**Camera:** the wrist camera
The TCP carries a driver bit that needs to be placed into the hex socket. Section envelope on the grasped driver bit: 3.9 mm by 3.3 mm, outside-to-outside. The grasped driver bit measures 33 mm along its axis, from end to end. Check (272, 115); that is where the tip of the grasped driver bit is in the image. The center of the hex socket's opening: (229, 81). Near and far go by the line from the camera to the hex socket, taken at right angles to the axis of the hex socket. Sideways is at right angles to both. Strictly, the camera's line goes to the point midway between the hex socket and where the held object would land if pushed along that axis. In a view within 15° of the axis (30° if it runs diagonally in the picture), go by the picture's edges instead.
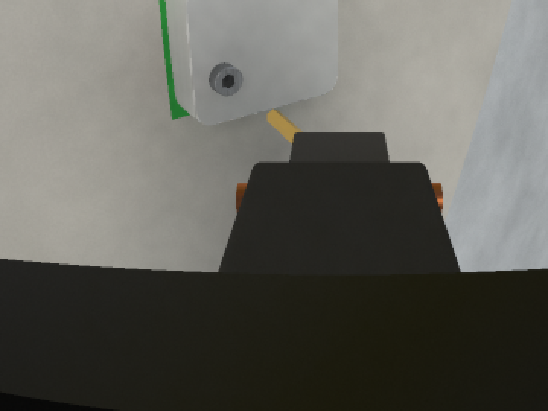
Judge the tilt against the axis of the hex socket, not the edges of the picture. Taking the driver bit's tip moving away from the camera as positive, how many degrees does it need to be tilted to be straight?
6°

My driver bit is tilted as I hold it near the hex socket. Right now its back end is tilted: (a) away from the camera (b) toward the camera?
a

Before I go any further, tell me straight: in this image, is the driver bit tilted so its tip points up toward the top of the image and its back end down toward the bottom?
Yes

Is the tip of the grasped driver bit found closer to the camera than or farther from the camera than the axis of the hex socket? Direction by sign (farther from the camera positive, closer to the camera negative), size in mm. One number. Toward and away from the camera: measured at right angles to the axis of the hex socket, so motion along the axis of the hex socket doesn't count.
-5.8

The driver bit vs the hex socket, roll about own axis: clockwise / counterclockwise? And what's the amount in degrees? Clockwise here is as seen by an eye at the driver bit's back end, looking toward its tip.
Unclear from this view: somewhere between 9 degrees clockwise and 24 degrees counterclockwise. A closer look or another angle would help.
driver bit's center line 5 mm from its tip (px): (282, 124)
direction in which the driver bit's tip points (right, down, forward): [-0.59, -0.48, 0.65]
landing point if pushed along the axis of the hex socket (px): (213, 76)
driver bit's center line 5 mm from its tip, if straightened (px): (282, 122)
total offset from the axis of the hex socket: 5.9 mm
